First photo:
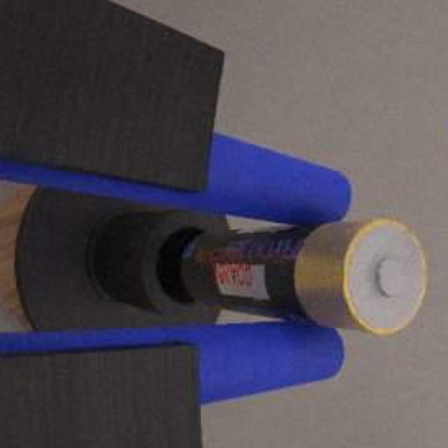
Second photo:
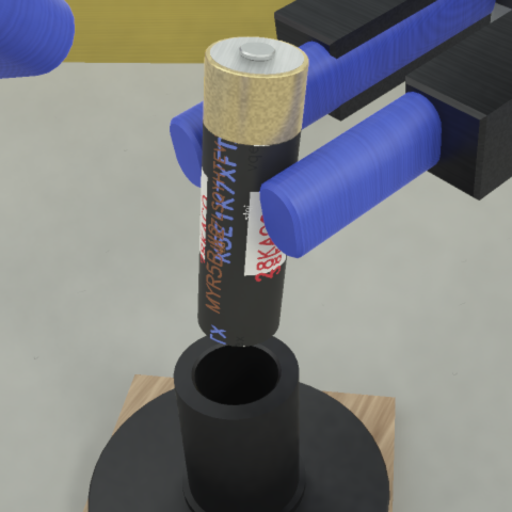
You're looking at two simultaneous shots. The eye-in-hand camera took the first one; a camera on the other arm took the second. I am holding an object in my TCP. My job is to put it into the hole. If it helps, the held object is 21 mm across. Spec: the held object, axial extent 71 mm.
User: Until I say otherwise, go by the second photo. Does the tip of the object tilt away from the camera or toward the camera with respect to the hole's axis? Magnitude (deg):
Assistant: 1° toward

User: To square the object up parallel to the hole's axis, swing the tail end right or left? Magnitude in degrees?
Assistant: 6° left

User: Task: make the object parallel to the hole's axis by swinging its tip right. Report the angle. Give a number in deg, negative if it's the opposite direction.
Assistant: +6

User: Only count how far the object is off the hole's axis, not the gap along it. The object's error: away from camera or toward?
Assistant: Away from the camera.
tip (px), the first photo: [214, 269]
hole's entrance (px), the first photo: [190, 265]
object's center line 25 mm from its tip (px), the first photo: [259, 271]
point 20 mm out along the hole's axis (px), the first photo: [224, 270]
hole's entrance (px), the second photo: [236, 371]
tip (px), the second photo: [238, 319]
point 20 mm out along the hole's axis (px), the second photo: [232, 315]
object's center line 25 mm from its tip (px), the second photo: [244, 239]
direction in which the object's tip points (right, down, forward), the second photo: [-0.08, 0.78, 0.62]
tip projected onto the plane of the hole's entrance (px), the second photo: [241, 368]
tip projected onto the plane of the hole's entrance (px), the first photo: [185, 265]
